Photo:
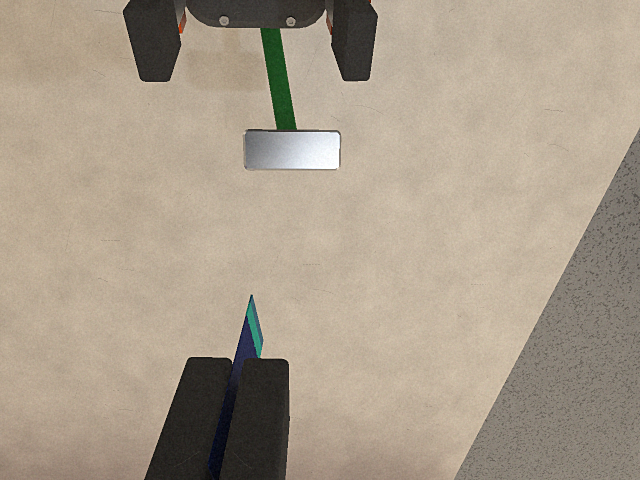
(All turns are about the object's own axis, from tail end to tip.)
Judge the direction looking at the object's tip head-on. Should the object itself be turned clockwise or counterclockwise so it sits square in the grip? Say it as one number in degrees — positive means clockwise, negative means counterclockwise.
-8
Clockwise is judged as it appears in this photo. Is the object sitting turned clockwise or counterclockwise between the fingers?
Counterclockwise
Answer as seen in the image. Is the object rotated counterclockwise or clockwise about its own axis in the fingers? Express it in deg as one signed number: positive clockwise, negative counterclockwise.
-8
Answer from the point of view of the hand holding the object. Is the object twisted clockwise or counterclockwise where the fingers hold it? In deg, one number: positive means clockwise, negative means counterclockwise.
-8
